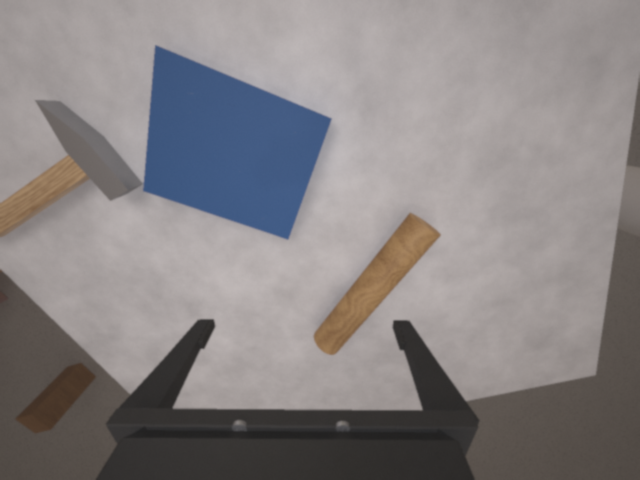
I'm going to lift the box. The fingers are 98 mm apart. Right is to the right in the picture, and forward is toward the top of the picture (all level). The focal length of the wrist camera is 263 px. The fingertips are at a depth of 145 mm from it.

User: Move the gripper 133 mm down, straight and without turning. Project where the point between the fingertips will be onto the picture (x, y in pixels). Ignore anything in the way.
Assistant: (312, 228)

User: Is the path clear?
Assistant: Yes
